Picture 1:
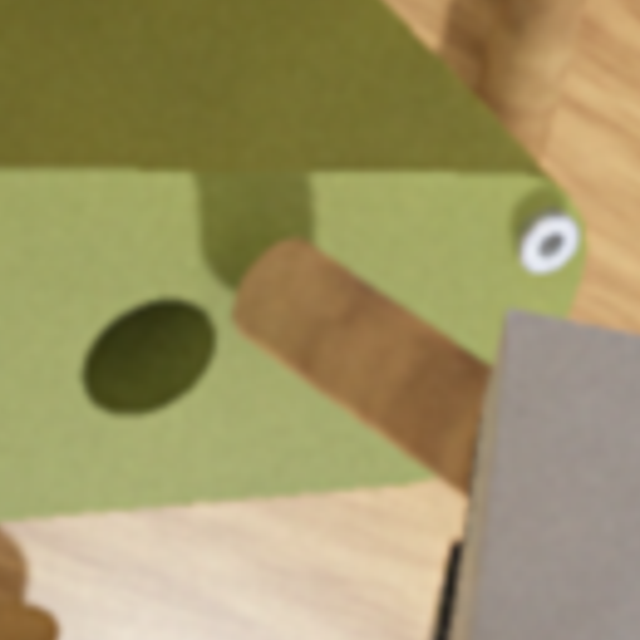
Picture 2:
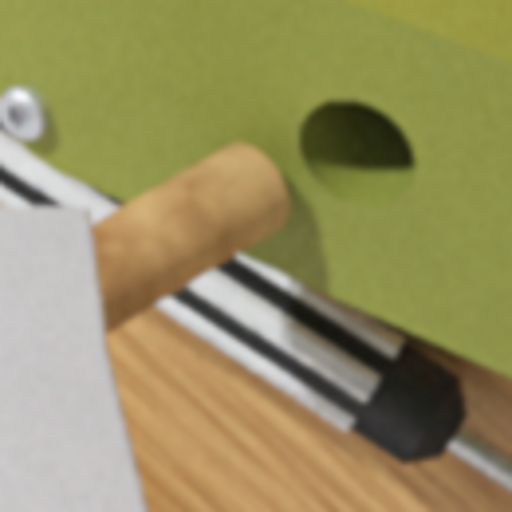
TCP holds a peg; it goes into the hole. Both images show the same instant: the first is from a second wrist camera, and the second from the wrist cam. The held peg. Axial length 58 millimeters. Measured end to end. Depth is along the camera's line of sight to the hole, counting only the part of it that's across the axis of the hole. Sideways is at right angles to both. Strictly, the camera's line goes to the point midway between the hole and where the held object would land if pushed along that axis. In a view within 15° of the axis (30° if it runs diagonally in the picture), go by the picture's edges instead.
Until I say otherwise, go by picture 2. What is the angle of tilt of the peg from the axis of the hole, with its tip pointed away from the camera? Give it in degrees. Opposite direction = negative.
-9
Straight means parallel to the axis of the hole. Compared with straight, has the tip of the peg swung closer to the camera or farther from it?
closer
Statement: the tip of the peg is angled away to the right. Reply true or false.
true
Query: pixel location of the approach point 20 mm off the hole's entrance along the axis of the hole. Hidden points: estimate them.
x=253, y=288
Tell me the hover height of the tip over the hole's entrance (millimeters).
1.4 mm
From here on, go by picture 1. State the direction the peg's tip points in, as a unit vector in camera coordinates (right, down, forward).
[-0.76, -0.38, 0.52]
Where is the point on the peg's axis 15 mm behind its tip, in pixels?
x=421, y=391
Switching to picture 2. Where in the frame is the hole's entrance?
x=356, y=153
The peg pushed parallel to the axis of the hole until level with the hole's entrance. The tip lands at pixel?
x=260, y=178
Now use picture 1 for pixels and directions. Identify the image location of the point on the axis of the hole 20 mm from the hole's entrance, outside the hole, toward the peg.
x=259, y=533
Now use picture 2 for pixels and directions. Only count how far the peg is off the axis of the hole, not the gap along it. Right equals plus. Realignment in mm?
4.9 mm
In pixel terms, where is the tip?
x=253, y=187
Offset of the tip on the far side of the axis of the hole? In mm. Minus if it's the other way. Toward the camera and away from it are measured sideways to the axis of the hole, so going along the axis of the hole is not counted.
+8.6
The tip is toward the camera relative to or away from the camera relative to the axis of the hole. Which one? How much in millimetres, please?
Away, 8.6 mm
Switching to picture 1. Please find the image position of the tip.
x=275, y=289
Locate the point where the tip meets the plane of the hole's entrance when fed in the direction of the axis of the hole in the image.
x=268, y=278
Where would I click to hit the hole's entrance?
x=150, y=357
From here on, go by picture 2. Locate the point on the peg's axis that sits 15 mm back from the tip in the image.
x=125, y=263
